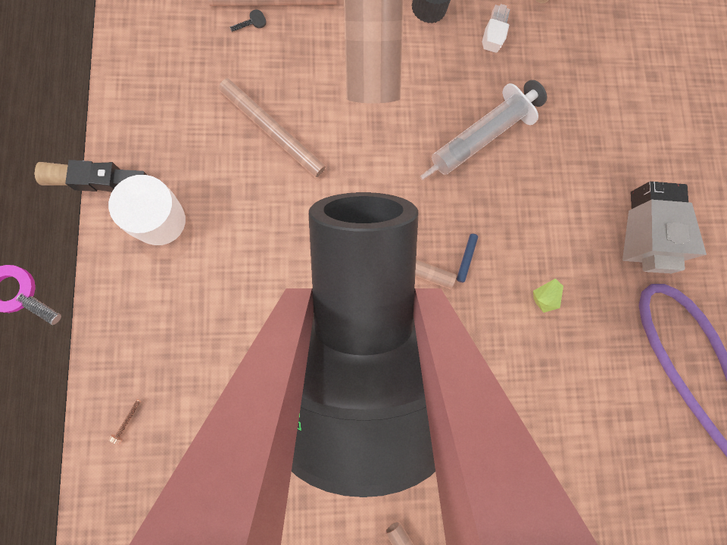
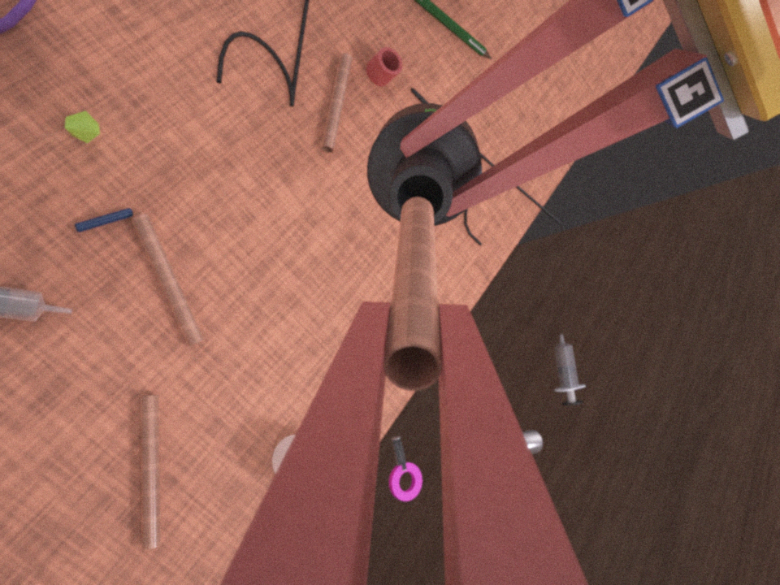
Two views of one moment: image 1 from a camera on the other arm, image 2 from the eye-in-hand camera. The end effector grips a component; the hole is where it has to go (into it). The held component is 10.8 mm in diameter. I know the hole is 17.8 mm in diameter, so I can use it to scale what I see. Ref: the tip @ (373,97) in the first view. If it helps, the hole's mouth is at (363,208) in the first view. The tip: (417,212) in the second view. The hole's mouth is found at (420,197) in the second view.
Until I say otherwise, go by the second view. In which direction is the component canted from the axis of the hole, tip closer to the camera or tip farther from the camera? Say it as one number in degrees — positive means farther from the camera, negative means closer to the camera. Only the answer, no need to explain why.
1.3
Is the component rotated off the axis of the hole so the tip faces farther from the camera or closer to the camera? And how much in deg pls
1.3° farther
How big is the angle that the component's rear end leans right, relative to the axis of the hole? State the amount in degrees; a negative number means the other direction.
2.1
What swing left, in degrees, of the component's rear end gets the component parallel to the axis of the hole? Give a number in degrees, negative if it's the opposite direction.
2.1
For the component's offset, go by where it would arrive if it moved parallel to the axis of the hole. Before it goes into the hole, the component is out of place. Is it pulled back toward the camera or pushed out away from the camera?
Pulled back
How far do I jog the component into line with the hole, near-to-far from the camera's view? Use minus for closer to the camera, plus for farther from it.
+2.4 mm
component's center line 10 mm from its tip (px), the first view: (373,42)
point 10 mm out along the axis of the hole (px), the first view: (363,164)
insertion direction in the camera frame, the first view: [0.00, 0.89, 0.46]
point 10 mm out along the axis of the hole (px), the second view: (418,206)
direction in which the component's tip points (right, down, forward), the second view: [0.06, -0.45, 0.89]
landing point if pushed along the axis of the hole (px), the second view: (420,191)
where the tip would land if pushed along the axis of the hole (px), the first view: (372,211)
